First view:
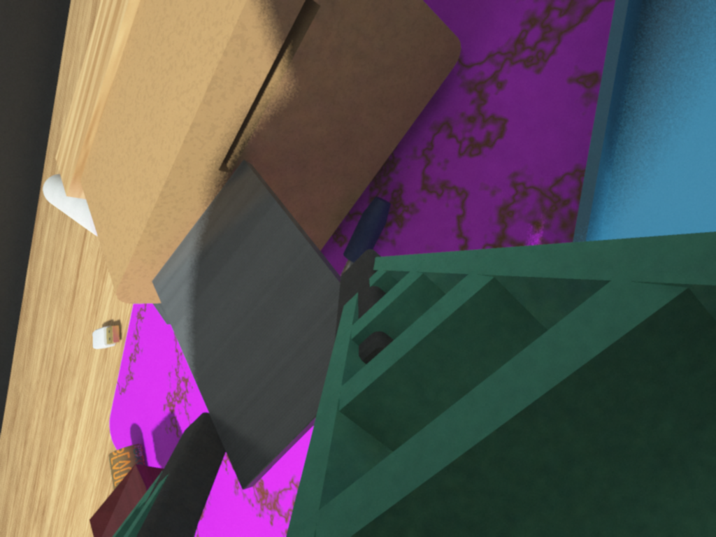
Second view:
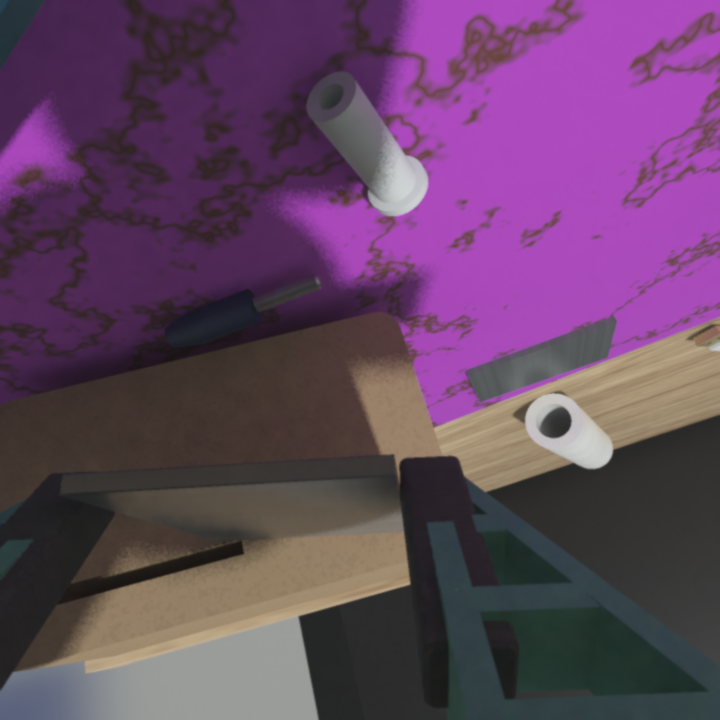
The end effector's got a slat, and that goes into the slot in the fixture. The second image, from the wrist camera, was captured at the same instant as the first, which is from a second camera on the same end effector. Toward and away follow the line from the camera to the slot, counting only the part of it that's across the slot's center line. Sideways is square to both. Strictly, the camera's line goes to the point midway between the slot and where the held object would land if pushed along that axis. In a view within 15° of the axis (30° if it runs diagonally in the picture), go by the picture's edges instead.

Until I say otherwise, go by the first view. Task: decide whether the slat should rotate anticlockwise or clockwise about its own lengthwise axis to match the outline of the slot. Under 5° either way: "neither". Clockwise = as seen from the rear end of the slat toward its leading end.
anticlockwise
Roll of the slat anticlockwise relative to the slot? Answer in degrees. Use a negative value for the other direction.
-12
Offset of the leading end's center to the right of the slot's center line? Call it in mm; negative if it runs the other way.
-31
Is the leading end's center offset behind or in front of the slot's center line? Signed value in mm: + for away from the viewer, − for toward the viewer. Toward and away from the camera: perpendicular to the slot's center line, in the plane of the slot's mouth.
23
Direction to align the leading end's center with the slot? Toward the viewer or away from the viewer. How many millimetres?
toward, 23 mm
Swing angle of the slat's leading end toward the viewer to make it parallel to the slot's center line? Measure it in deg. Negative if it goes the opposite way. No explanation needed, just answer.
3
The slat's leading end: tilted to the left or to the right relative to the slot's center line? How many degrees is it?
left, 3°
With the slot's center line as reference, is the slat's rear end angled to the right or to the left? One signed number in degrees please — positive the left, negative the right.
-3
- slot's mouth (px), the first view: (265, 95)
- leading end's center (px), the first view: (199, 224)
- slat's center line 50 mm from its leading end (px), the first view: (285, 370)
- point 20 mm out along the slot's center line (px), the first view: (304, 143)
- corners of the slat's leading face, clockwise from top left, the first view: (243, 159), (251, 163), (160, 282), (151, 280)
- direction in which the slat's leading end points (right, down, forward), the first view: [-0.55, -0.66, 0.51]
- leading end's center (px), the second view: (310, 530)
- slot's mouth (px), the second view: (146, 571)
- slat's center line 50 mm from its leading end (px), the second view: (250, 491)
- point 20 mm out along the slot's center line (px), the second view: (108, 564)
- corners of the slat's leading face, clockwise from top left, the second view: (217, 529), (405, 519), (405, 532), (216, 541)
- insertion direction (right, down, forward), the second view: [0.03, 0.41, 0.91]
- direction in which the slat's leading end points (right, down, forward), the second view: [0.09, 0.39, 0.92]
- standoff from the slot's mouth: 2 mm
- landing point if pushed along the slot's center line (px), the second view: (311, 531)
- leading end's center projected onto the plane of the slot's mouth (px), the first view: (196, 218)
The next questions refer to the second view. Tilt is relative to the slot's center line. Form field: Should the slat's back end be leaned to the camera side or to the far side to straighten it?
The back end should be leaned 3° to the camera side.
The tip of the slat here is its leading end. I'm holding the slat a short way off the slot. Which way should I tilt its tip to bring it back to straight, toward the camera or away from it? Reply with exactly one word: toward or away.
away
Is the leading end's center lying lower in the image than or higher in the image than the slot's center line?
higher
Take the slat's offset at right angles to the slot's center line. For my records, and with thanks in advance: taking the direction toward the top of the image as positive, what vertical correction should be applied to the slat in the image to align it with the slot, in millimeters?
-21 mm
